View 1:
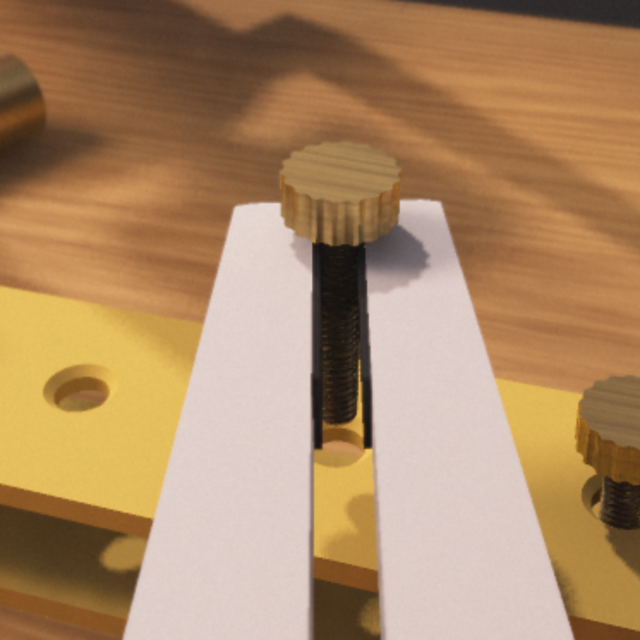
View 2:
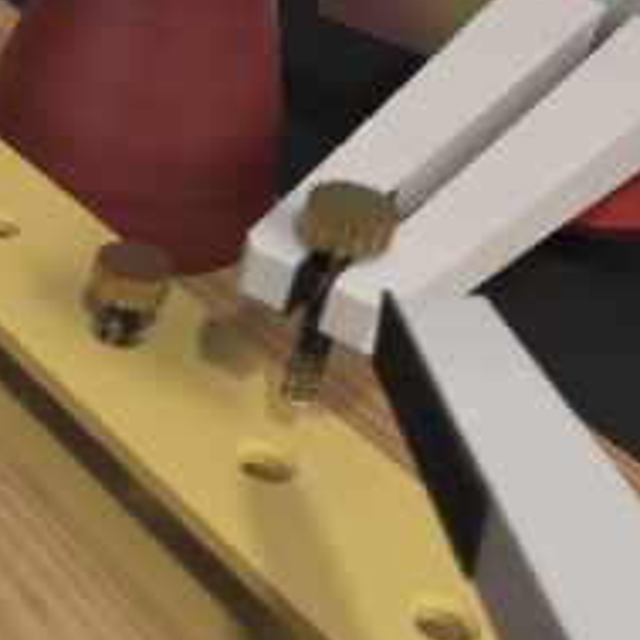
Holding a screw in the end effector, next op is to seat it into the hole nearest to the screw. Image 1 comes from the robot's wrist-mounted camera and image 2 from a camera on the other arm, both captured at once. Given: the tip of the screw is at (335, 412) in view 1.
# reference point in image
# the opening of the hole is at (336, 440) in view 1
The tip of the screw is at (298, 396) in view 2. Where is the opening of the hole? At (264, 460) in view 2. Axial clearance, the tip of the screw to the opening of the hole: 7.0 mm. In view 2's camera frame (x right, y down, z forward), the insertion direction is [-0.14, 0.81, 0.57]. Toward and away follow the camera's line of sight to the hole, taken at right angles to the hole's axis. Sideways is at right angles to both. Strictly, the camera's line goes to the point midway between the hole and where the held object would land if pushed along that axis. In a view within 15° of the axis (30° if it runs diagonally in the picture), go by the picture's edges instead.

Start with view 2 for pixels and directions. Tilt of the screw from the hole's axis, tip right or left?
right
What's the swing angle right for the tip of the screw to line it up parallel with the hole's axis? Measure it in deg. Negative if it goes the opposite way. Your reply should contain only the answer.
-2
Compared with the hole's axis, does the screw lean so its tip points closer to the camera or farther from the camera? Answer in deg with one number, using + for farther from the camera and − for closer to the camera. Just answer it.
0
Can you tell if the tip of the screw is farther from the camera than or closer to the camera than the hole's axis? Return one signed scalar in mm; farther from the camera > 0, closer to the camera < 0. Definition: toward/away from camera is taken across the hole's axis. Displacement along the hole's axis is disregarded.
4
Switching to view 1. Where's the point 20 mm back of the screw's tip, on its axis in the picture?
(339, 222)
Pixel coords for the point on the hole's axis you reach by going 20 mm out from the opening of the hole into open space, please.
(332, 265)
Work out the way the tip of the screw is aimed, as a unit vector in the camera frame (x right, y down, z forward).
[-0.02, 0.85, 0.53]
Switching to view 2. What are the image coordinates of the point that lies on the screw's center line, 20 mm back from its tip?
(342, 242)
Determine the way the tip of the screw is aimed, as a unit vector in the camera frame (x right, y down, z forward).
[-0.11, 0.82, 0.56]
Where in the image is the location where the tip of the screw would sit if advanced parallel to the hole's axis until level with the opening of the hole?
(281, 444)
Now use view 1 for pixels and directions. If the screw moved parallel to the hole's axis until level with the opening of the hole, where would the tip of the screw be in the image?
(337, 471)
